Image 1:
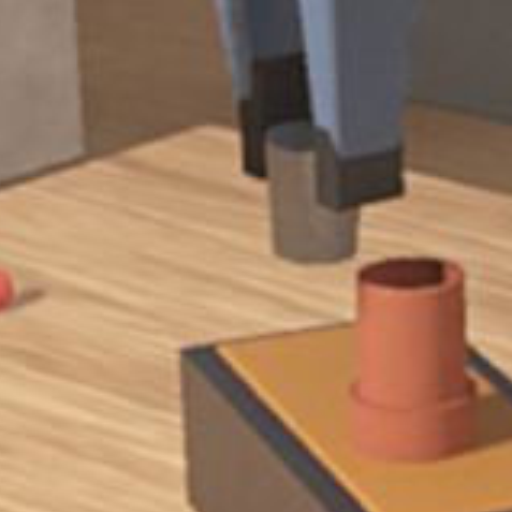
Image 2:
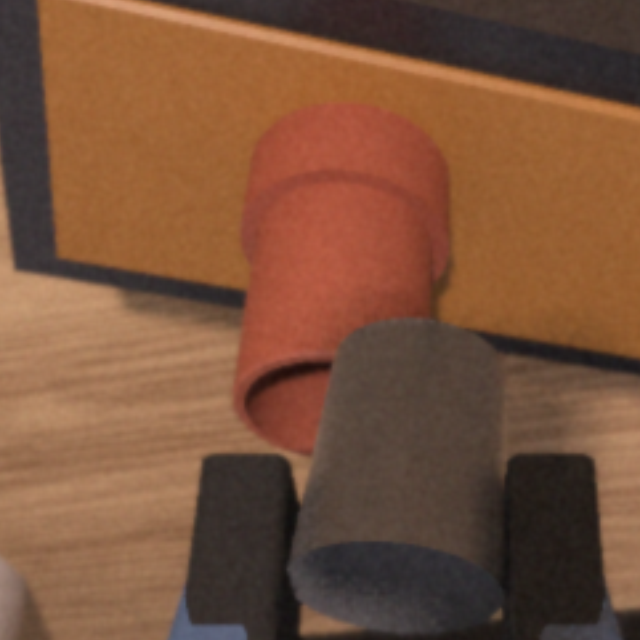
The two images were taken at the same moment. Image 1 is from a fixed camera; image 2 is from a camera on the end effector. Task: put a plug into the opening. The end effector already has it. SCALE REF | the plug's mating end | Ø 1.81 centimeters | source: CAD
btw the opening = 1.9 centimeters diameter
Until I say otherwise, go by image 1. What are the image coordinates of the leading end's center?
(314, 249)

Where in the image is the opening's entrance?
(410, 273)

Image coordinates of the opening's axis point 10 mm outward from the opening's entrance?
(409, 225)

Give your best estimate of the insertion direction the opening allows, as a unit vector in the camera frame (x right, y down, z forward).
[-0.01, 0.93, 0.36]

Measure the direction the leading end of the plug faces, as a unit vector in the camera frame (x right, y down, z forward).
[-0.05, 0.92, 0.40]

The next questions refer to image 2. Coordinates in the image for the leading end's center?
(419, 371)

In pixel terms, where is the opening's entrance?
(329, 411)

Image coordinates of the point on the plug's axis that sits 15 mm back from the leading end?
(404, 506)

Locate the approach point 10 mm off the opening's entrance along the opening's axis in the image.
(321, 489)

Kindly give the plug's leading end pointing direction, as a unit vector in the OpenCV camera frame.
[0.08, -0.85, 0.51]

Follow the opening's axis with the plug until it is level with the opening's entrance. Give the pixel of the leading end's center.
(421, 329)

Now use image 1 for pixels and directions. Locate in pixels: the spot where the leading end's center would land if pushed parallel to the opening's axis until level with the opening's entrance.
(315, 275)

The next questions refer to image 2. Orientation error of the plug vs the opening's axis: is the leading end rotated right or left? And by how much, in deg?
3.2° right

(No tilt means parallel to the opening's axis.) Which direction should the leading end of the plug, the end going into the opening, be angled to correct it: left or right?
left

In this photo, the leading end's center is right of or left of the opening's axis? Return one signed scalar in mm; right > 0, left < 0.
9.1

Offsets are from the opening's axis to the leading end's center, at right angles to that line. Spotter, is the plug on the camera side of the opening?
Yes

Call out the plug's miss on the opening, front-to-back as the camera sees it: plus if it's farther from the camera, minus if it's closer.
-16.2 mm

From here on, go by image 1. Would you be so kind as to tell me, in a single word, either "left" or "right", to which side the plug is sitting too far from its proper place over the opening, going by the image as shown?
left

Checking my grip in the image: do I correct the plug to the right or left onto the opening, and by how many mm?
Right, 18.5 mm
